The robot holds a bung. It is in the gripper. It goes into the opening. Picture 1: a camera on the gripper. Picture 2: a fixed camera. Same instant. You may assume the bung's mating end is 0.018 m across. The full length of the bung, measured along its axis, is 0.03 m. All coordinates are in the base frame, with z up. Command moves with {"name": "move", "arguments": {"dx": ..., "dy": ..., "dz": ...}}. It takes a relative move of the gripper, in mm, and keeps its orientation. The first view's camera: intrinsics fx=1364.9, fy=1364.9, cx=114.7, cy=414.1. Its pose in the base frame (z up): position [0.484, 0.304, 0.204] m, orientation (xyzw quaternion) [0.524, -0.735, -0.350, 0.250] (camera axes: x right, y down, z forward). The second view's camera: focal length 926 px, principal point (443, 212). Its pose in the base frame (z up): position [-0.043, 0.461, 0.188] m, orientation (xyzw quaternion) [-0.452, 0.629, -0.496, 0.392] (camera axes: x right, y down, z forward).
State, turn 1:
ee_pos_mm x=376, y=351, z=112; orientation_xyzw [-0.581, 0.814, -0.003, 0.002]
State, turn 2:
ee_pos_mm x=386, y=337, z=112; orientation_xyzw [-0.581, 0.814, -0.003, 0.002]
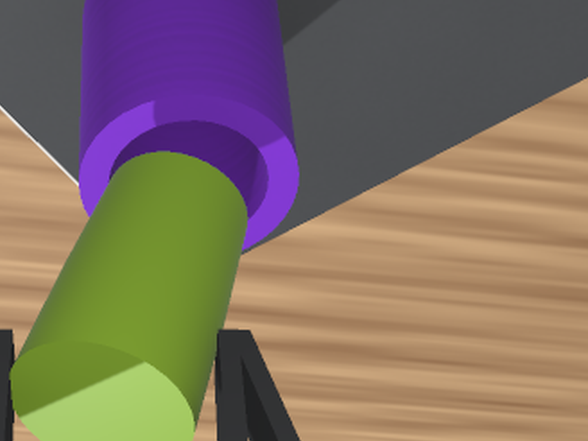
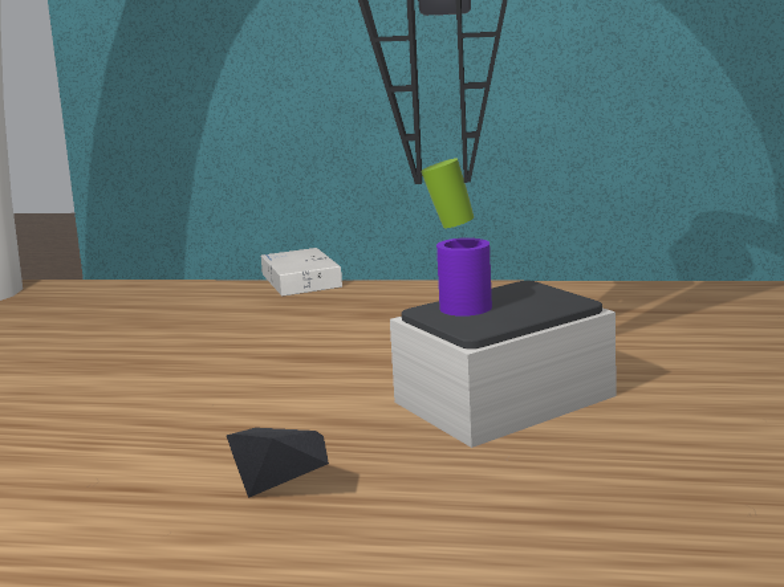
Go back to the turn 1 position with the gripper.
{"name": "move", "arguments": {"dx": -10, "dy": 14, "dz": 0}}
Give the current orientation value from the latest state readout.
[-0.581, 0.814, -0.003, 0.002]
